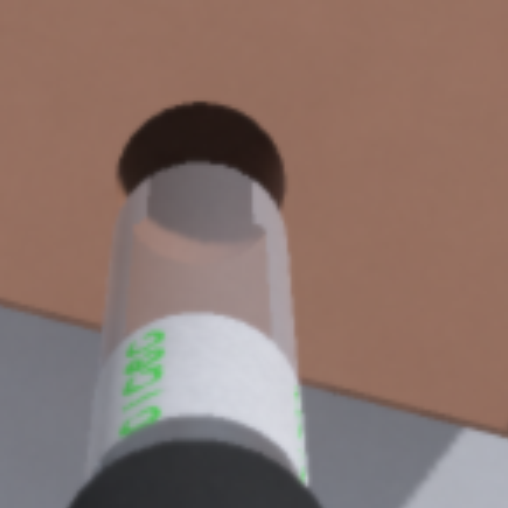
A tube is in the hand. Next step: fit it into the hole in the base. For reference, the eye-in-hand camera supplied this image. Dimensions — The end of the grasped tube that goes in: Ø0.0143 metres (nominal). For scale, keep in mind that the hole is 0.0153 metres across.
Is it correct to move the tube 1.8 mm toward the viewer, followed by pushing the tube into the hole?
Not yet. That move goes the wrong way. Shift the tube 1.8 mm away from the viewer. Then guide it straight in.
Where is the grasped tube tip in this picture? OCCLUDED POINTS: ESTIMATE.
(199,242)
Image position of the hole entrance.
(200,184)
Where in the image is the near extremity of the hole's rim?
(201,102)
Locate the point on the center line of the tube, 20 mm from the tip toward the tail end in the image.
(198,339)
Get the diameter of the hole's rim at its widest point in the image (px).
169 px
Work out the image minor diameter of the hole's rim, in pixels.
160 px
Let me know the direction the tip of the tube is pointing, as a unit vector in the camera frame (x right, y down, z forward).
[0.02, -0.47, 0.88]
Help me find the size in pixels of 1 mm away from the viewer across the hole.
10.6
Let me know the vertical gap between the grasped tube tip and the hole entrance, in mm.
19.1 mm
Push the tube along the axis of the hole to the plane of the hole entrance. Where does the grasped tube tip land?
(200,165)
